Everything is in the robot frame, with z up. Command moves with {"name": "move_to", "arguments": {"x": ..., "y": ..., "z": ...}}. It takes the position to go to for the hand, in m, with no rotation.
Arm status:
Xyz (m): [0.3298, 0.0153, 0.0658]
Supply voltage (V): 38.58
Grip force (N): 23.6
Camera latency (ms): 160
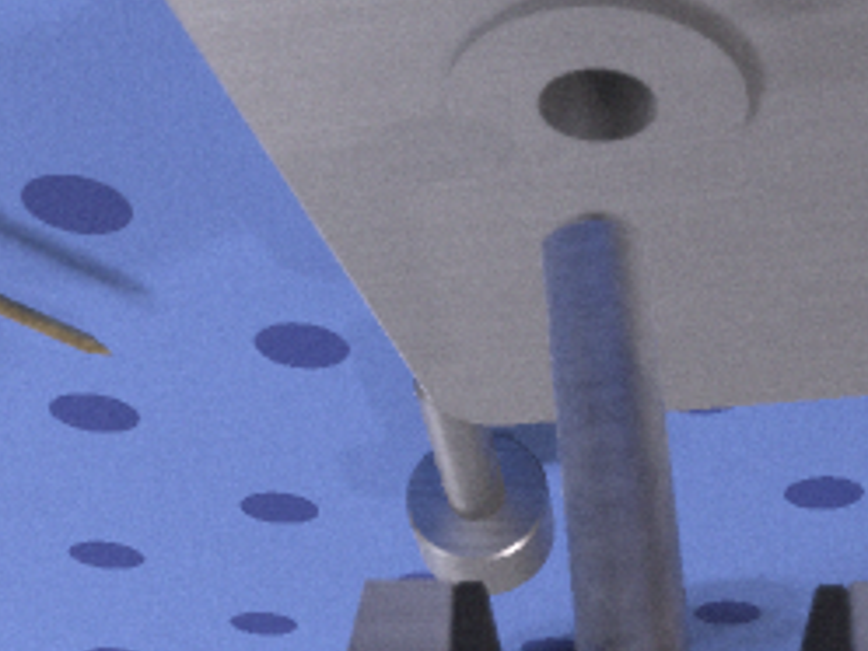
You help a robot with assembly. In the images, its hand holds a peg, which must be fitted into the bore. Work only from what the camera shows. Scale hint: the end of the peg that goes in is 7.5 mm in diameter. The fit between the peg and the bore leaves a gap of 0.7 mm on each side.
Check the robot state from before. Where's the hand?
[0.3298, 0.0153, 0.0658]
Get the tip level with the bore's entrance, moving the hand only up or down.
{"name": "move_to", "arguments": {"x": 0.3298, "y": 0.0153, "z": 0.0553}}
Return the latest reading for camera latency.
160 ms
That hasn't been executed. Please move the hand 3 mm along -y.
{"name": "move_to", "arguments": {"x": 0.3298, "y": 0.0123, "z": 0.0658}}
